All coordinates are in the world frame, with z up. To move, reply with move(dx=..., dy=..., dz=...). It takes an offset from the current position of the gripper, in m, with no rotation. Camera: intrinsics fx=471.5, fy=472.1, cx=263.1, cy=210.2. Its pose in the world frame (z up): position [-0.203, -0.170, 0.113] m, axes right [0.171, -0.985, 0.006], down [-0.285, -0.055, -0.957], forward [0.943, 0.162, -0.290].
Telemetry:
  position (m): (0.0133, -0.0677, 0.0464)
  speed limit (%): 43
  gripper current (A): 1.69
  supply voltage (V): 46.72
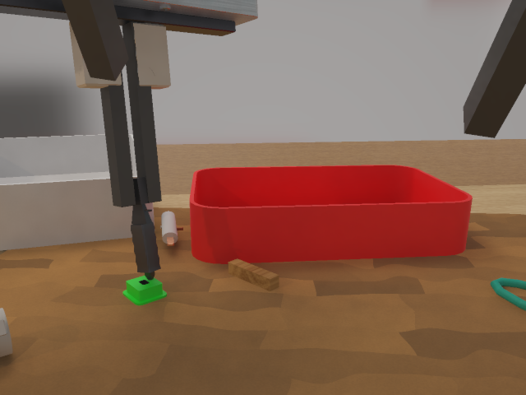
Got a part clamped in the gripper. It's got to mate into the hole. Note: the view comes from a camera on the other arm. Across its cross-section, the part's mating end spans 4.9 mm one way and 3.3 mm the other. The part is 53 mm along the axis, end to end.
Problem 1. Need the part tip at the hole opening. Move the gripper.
move(dx=-0.0029, dy=0.0024, dz=-0.0004)

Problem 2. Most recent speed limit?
43%

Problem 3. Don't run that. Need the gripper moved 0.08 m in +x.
move(dx=0.0800, dy=0.0000, dz=0.0000)
